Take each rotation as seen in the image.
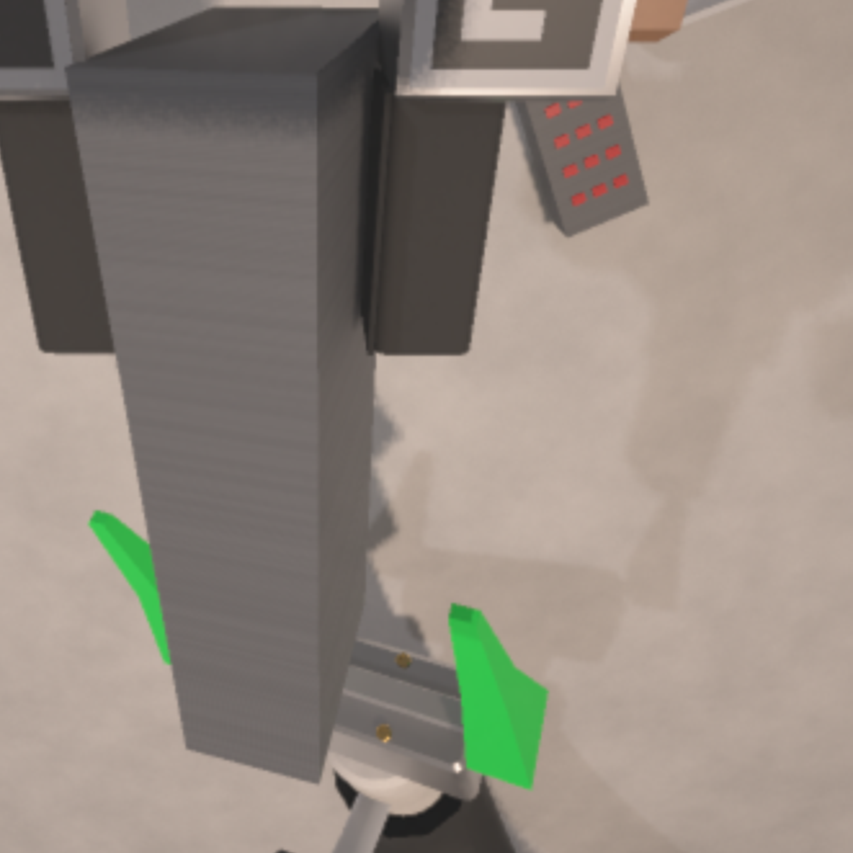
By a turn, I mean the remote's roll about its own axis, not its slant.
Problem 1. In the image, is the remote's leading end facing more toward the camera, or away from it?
Away

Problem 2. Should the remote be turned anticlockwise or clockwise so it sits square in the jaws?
Anticlockwise
